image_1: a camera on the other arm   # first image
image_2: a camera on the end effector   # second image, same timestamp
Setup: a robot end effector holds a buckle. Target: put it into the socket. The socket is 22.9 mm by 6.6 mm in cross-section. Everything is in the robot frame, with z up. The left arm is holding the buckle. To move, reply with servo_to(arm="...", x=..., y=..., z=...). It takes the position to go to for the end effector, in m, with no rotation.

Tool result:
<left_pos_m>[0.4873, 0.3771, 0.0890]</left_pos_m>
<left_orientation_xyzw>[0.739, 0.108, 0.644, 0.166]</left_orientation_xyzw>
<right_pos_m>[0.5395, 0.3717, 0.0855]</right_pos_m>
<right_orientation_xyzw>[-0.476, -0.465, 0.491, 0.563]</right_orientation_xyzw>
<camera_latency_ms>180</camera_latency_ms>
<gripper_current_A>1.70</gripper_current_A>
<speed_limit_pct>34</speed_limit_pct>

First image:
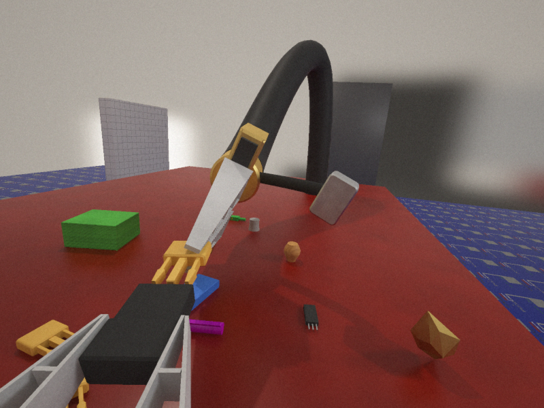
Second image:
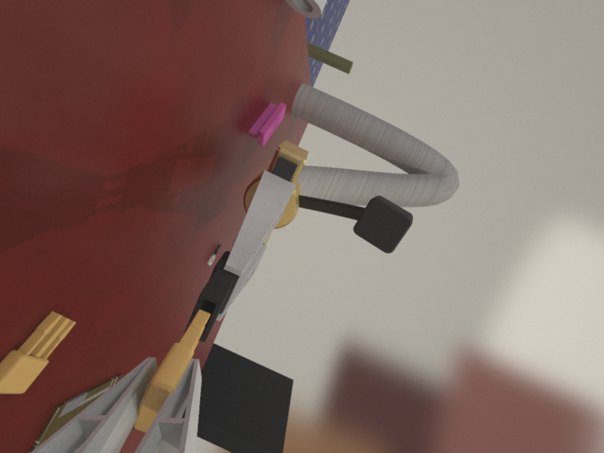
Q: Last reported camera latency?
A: 180 ms
